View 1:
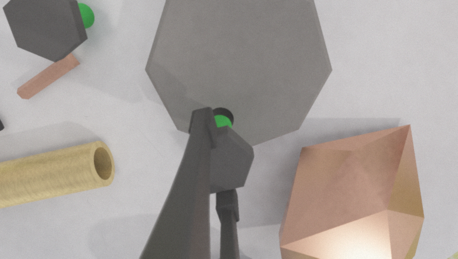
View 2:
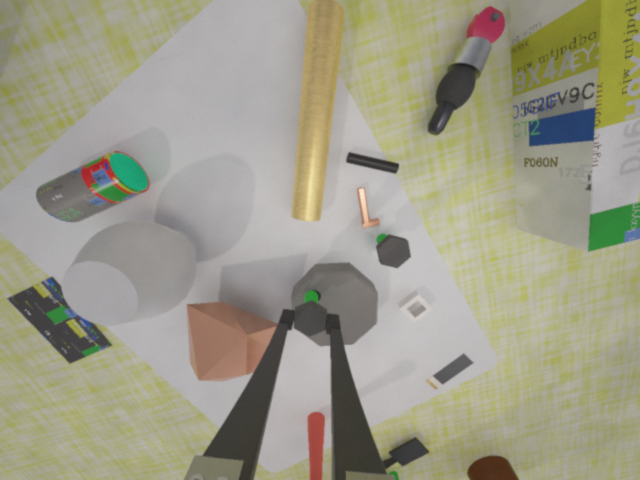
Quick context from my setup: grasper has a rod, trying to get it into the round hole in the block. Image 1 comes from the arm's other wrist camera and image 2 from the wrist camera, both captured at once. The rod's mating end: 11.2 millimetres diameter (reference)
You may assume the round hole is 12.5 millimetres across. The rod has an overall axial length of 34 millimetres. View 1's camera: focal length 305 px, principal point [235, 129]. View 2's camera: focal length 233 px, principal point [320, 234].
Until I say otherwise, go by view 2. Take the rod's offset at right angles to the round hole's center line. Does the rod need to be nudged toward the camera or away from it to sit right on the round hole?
Away from it
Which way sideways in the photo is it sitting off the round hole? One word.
left
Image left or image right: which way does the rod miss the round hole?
Image left
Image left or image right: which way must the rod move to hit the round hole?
Image right
